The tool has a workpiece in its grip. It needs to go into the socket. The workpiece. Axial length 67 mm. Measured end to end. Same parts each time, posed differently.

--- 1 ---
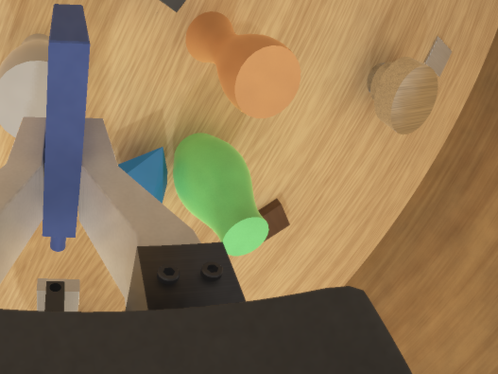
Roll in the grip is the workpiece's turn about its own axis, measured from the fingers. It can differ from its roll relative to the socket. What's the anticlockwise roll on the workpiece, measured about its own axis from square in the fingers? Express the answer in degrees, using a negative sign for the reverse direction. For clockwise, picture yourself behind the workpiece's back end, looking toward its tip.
0
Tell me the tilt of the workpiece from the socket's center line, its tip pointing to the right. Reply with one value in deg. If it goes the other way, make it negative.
-1
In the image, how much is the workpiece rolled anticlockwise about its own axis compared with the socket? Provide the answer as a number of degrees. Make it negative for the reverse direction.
0
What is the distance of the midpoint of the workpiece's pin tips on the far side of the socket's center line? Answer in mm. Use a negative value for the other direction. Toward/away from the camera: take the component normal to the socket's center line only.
+8
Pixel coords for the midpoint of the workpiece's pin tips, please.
(58, 216)

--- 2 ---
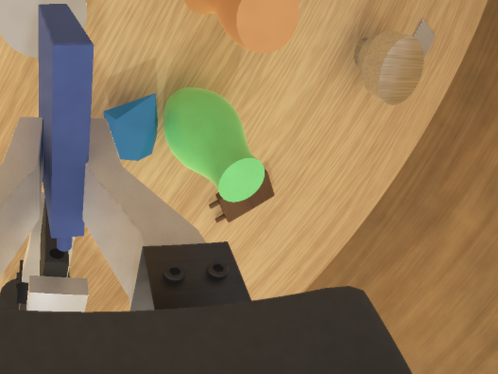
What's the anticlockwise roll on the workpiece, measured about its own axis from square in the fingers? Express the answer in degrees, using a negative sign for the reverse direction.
+8
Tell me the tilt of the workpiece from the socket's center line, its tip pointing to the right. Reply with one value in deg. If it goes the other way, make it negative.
+5
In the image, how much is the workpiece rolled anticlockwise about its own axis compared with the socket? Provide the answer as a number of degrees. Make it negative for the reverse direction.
+6
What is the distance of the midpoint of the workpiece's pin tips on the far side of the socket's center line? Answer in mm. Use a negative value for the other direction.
-2
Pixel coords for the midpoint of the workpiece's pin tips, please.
(58, 215)

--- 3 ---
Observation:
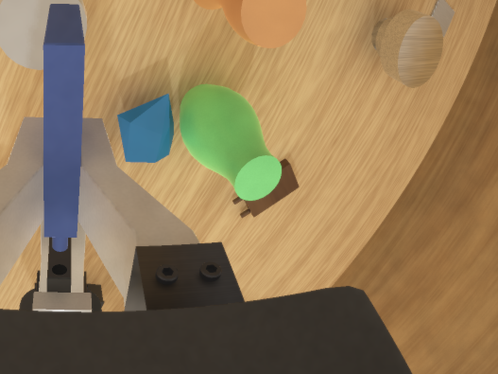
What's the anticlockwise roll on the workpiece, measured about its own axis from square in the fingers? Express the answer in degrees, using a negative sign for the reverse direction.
0
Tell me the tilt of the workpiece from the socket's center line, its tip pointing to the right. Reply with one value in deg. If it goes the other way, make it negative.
0
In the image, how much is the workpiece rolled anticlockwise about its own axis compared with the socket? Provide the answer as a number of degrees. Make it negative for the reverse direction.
0
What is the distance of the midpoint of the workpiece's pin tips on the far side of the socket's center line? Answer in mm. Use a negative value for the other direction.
0
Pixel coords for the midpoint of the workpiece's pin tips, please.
(60, 215)

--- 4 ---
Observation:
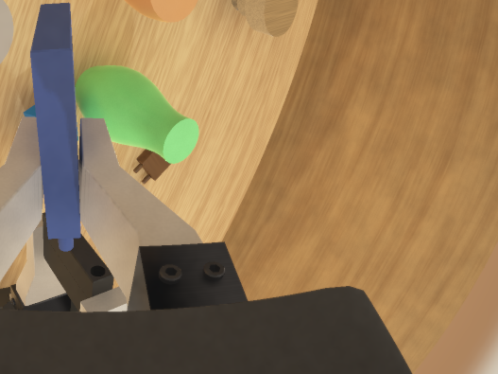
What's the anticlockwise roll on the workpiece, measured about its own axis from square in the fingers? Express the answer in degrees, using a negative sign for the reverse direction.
0
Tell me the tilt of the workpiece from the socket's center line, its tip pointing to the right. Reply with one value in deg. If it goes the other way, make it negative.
+3
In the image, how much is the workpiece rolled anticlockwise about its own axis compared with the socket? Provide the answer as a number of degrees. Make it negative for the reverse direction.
-26
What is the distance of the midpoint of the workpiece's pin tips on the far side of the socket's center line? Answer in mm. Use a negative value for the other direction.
+4
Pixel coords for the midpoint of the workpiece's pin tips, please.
(66, 214)

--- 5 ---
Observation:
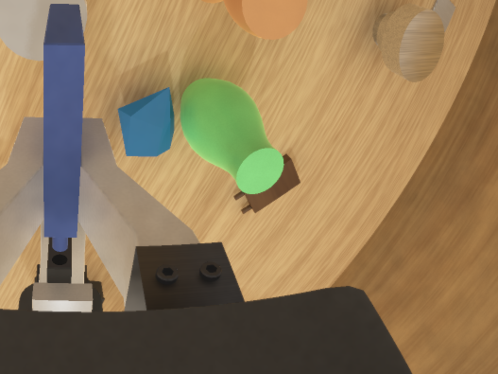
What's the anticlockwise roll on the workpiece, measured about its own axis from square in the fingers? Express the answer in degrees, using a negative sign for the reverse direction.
0
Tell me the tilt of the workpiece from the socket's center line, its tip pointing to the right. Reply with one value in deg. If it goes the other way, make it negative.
0
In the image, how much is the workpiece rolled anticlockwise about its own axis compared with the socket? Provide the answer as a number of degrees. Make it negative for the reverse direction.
0
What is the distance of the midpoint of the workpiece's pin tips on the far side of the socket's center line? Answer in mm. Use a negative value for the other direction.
0
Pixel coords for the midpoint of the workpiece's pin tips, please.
(60, 215)

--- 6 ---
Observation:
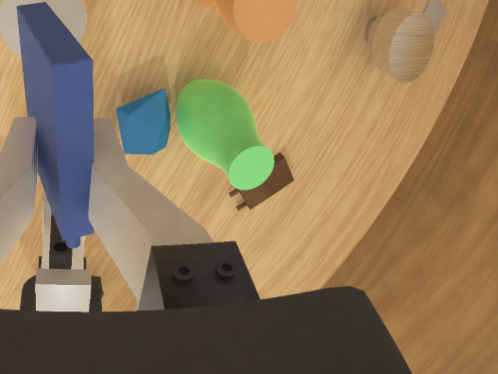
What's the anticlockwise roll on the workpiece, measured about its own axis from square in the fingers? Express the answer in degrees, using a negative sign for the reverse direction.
+16
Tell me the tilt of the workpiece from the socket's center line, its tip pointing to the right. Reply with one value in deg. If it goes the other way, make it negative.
+3
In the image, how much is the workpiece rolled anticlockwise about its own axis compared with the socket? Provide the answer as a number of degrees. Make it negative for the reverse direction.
+16
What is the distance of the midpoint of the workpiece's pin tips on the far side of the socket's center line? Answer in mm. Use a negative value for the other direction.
-8
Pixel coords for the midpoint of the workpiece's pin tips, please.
(60, 210)

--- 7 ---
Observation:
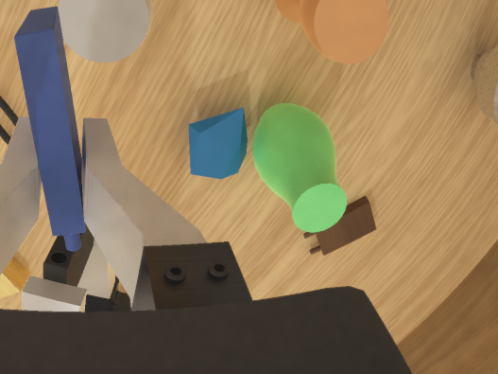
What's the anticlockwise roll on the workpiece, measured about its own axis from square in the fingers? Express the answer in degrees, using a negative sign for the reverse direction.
0
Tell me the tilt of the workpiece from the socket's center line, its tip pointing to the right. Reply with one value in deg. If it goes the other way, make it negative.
+10
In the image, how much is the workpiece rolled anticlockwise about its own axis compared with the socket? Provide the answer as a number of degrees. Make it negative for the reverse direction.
+17
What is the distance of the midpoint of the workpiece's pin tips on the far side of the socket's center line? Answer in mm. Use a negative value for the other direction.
0
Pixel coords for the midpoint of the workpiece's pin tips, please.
(73, 218)

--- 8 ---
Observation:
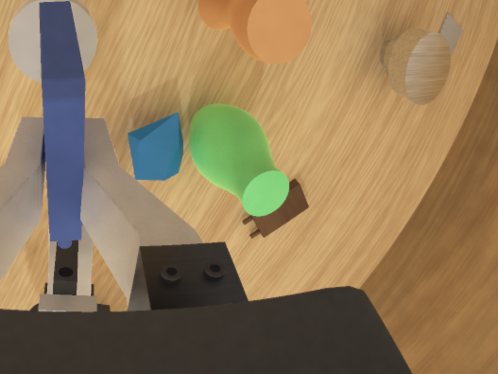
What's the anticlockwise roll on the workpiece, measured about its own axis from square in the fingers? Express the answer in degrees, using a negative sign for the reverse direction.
+4
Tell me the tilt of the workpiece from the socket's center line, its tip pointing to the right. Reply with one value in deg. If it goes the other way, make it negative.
+1
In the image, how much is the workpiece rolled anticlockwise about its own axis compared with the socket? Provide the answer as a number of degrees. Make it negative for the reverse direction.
+6
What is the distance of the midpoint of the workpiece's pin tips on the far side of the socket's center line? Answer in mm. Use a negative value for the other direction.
+3
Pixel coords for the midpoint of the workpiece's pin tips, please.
(62, 207)
